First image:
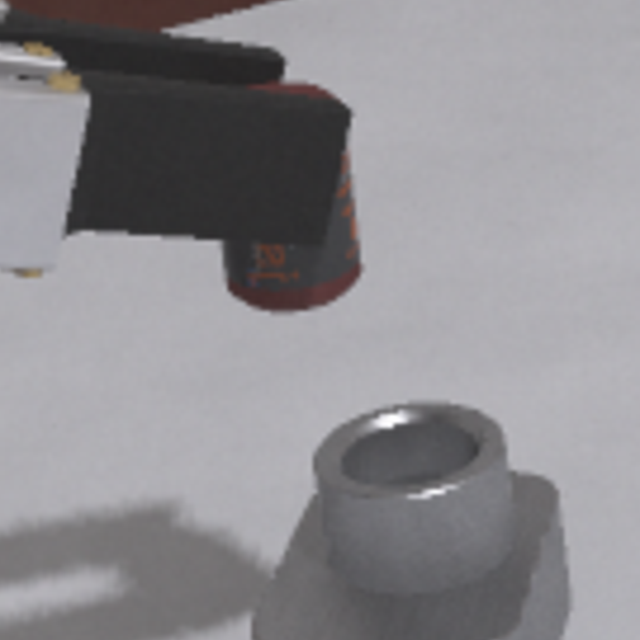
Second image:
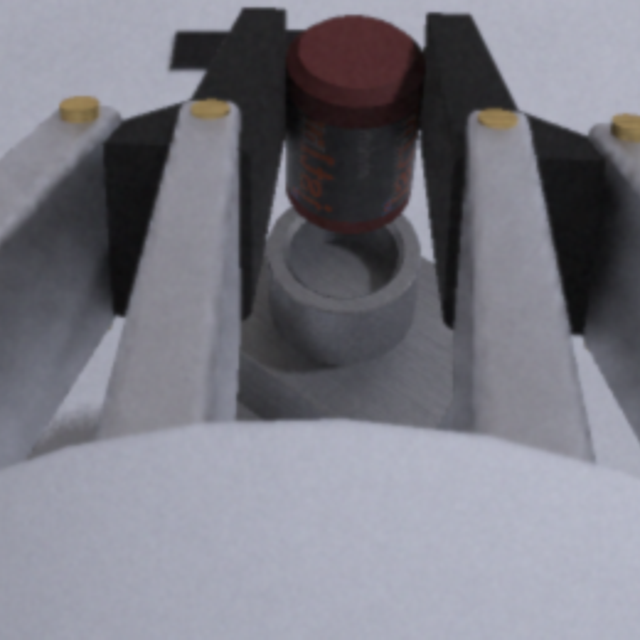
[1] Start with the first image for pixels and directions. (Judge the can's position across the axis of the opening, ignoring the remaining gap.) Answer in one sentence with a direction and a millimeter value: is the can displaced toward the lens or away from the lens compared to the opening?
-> It is displaced 5 mm toward the lens.
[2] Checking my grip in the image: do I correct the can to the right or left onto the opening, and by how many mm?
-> Right, 15 mm
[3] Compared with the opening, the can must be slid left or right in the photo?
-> Right
